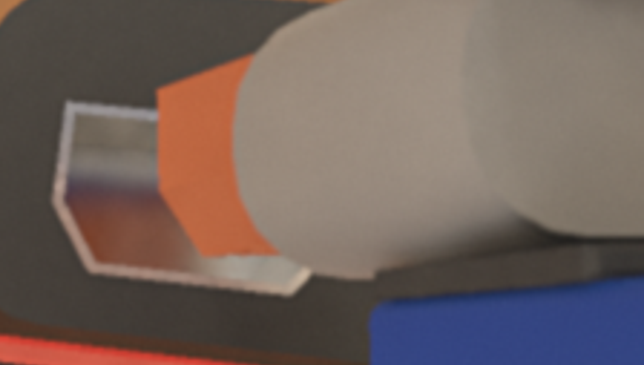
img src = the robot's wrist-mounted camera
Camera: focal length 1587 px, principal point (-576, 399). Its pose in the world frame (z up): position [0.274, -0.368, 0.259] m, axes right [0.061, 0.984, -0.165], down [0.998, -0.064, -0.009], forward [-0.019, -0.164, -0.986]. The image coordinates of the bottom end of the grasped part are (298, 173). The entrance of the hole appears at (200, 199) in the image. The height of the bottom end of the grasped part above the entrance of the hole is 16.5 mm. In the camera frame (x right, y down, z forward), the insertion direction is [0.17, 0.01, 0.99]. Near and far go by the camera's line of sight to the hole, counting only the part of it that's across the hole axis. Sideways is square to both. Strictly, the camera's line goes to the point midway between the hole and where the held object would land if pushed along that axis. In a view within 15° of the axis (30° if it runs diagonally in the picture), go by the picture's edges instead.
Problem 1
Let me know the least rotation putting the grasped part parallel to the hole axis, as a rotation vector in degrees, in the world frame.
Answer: [13, -1, 0]

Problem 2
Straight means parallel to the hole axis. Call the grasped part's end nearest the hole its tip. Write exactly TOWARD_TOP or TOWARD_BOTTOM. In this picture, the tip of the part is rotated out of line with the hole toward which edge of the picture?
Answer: TOWARD_TOP

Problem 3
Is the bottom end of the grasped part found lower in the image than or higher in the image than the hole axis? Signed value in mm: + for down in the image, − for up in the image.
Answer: +0.9

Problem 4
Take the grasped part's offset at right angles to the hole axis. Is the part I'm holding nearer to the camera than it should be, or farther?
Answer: It's farther than it should be.

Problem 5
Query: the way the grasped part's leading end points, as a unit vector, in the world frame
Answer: [-0.02, -0.23, -0.97]

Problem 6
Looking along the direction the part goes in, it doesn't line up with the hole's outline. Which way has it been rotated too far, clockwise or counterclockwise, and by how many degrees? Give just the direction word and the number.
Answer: counterclockwise 8.6

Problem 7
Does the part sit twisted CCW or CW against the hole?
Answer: It sits twisted 8.6° CCW.

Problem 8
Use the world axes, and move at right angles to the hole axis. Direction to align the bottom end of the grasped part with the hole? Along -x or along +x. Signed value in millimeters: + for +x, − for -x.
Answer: -0.4

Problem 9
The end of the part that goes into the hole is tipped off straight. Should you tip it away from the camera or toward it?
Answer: away

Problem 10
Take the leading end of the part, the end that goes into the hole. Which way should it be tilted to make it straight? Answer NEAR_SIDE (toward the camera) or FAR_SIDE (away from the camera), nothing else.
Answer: FAR_SIDE
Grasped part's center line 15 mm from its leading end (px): (448, 138)
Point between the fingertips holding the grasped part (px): (573, 117)
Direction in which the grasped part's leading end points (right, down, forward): [-0.07, 0.00, 1.00]
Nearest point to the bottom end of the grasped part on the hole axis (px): (273, 169)
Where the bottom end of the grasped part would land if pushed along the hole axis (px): (221, 203)
